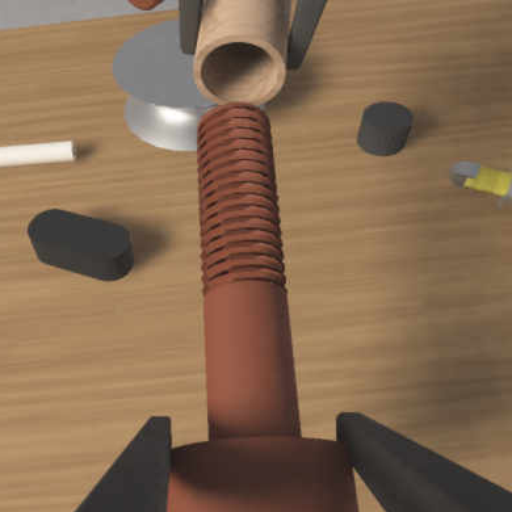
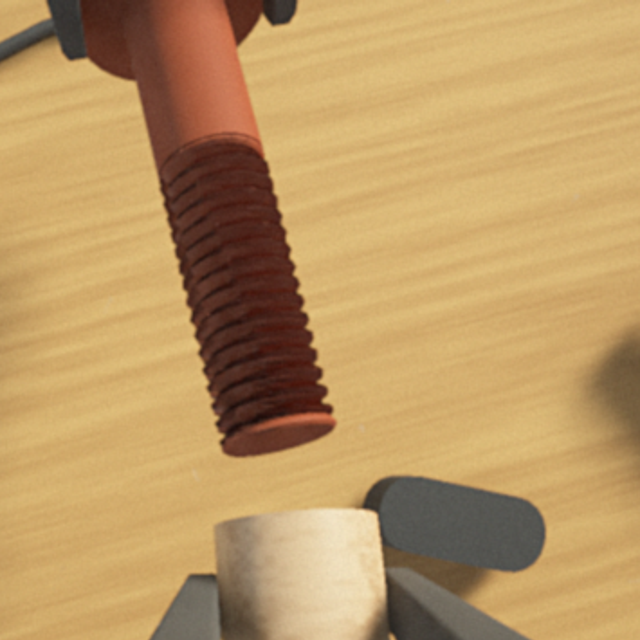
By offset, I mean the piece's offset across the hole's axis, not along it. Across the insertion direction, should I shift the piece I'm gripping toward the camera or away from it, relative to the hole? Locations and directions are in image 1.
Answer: I should shift it toward the camera.
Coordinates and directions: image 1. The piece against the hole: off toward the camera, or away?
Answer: away
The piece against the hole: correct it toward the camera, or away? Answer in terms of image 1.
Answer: toward the camera
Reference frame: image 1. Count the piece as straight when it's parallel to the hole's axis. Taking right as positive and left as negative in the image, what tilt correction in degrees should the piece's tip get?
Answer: 8.9°
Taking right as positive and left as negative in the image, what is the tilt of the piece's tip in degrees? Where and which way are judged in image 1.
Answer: -8.9°
